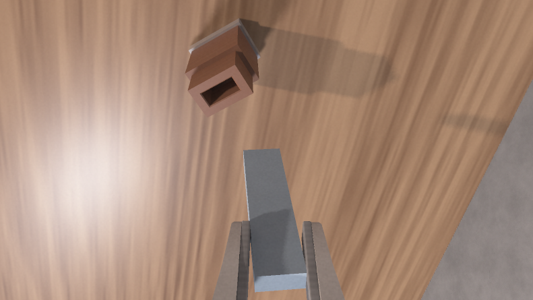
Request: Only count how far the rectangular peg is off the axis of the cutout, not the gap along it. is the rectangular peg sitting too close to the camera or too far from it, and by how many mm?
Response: too far from the camera, 16.0 mm
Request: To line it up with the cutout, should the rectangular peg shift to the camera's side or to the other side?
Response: the camera's side
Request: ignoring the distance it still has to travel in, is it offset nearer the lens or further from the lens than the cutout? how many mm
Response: further from the lens, 16.0 mm
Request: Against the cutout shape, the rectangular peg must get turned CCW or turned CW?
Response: CCW
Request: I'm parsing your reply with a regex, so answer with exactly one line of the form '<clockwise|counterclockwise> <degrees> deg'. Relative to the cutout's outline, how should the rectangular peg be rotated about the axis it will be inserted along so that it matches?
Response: counterclockwise 30 deg
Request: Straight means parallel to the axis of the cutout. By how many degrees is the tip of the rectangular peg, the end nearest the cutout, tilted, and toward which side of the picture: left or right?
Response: 3° to the left
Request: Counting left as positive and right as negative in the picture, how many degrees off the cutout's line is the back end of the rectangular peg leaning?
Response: -3°
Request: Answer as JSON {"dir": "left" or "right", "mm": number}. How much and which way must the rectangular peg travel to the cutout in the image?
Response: {"dir": "left", "mm": 15.1}
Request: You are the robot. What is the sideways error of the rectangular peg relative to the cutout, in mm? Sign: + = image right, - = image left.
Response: +15.1 mm
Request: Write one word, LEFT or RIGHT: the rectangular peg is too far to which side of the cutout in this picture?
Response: RIGHT
